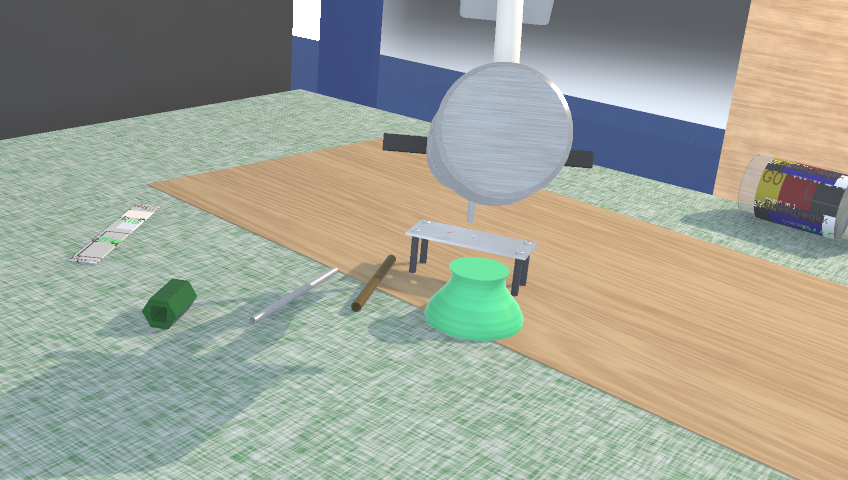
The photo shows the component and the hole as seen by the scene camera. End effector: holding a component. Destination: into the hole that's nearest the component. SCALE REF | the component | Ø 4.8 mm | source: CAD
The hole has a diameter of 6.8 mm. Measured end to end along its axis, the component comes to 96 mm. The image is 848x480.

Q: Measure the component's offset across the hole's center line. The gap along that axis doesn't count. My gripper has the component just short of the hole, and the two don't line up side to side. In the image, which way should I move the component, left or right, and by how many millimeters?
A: Right, 3.2 mm

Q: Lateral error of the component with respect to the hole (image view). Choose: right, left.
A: Left

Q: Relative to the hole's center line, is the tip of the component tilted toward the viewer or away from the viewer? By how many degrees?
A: Hard to tell from this view: probably between 21° toward and 15° away. I'd look again from closer, or from another side.

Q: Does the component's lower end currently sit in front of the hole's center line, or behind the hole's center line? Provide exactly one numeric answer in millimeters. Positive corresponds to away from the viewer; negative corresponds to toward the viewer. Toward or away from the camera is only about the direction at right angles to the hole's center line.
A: -1.4

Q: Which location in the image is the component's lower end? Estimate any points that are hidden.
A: (470, 221)

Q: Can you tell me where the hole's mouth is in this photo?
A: (473, 236)

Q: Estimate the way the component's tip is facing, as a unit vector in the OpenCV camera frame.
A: [-0.07, 0.93, 0.35]

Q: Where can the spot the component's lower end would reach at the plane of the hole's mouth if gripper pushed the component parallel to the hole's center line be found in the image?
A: (468, 236)
